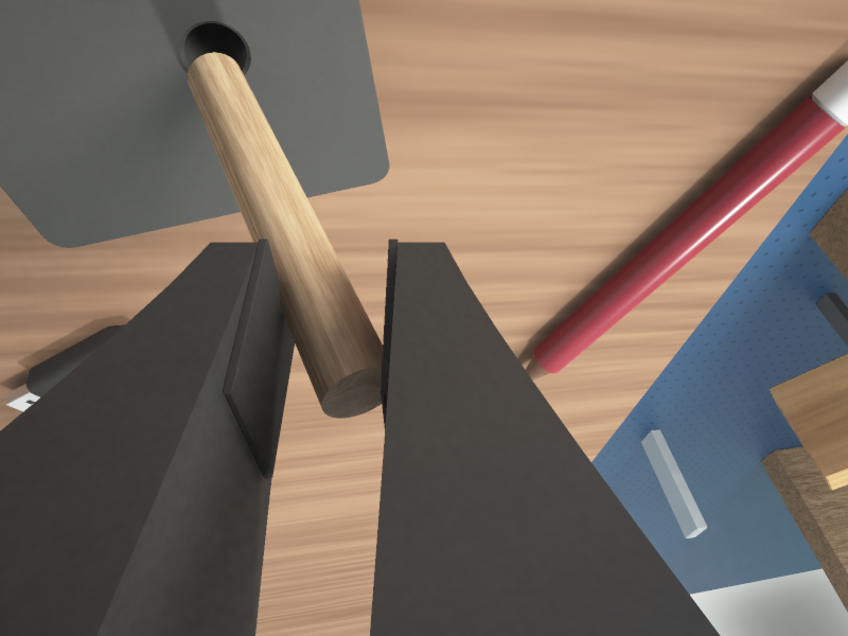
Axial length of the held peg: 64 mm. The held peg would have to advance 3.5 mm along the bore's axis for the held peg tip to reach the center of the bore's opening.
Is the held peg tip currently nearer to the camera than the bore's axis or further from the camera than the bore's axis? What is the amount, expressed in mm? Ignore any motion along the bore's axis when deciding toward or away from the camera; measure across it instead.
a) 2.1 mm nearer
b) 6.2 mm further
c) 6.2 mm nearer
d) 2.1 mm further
d

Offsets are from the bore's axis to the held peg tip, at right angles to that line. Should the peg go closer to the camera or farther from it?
Closer

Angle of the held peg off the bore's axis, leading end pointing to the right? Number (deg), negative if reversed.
-13

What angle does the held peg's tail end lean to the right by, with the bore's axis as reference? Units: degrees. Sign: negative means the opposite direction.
13

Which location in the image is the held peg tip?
(215, 78)

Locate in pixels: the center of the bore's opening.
(215, 54)

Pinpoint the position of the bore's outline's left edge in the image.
(183, 50)

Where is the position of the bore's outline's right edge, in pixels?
(246, 59)

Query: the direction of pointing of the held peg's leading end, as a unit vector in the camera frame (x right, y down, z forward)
[-0.42, -0.72, 0.55]

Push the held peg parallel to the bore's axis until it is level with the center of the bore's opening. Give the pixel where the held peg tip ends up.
(215, 67)

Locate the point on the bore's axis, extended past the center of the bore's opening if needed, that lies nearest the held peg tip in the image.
(215, 66)

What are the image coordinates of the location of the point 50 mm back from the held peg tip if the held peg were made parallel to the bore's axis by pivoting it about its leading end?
(212, 318)
